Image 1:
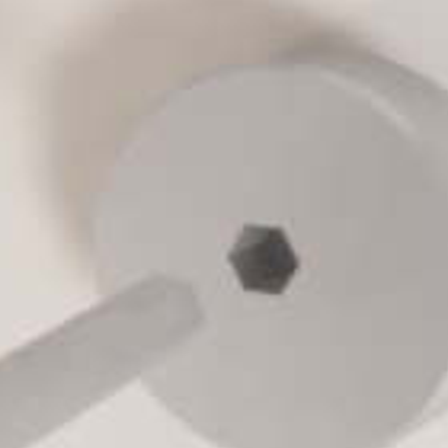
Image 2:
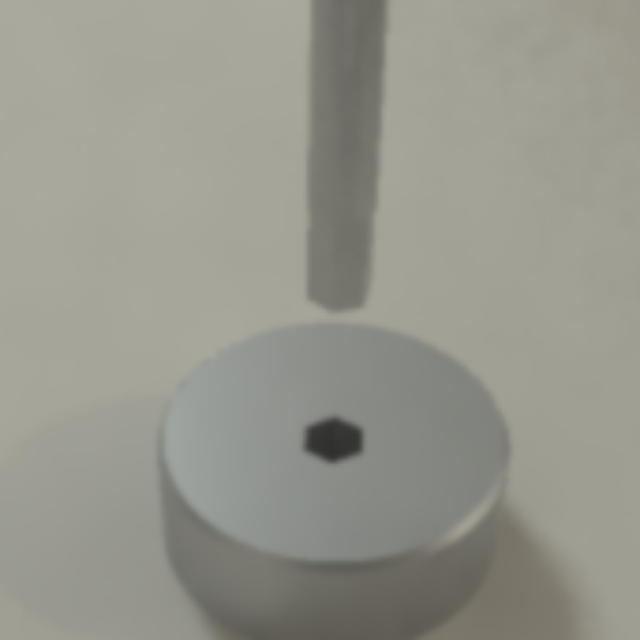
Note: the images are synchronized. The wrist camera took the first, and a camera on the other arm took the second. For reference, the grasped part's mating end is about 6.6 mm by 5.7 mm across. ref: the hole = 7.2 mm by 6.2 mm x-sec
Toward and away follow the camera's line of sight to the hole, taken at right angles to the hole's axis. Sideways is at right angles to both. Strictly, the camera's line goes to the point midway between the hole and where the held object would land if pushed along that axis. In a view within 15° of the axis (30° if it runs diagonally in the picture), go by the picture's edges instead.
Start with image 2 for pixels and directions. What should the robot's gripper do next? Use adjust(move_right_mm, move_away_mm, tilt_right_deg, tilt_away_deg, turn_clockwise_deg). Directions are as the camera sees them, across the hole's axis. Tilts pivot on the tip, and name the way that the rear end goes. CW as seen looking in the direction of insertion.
adjust(0.1, -1.2, 0, -5, -11)
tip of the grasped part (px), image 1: (171, 308)
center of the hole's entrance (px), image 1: (262, 259)
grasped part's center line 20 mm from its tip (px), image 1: (52, 379)
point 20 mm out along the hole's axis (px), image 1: (154, 300)
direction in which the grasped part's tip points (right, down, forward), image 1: [0.60, -0.18, 0.78]
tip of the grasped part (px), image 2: (338, 296)
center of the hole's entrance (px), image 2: (333, 439)
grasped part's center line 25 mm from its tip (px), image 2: (347, 54)
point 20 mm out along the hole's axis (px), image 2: (339, 290)
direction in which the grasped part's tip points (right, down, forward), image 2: [0.03, 0.70, 0.71]
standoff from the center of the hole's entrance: 18 mm
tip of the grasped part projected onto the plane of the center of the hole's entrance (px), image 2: (333, 432)
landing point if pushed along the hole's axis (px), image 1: (269, 270)
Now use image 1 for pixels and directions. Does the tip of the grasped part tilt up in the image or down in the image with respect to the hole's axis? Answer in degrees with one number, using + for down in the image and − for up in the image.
-5
